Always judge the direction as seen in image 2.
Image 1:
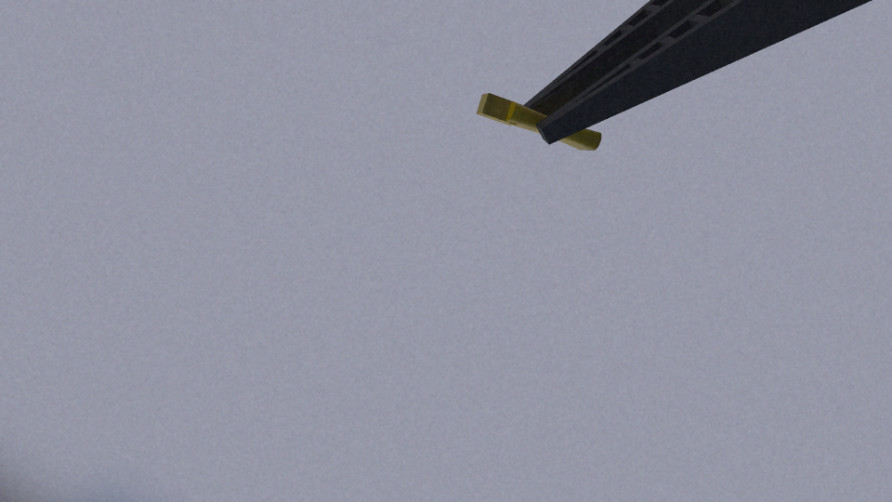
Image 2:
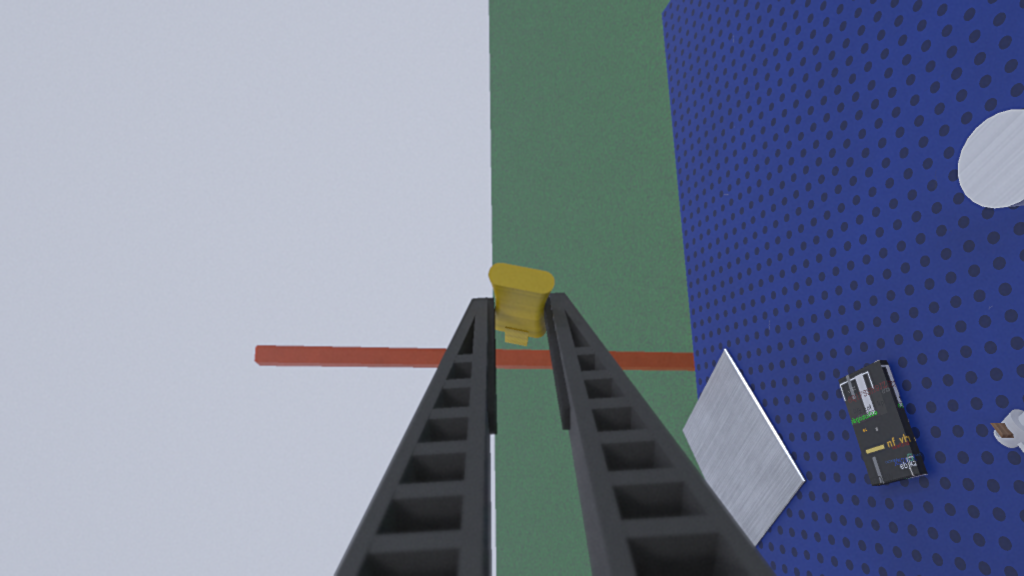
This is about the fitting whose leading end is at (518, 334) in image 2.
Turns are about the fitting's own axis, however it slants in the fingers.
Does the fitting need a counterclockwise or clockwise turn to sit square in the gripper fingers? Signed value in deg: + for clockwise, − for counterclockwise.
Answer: -15
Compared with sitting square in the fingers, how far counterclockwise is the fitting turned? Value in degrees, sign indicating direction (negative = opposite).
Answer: -15
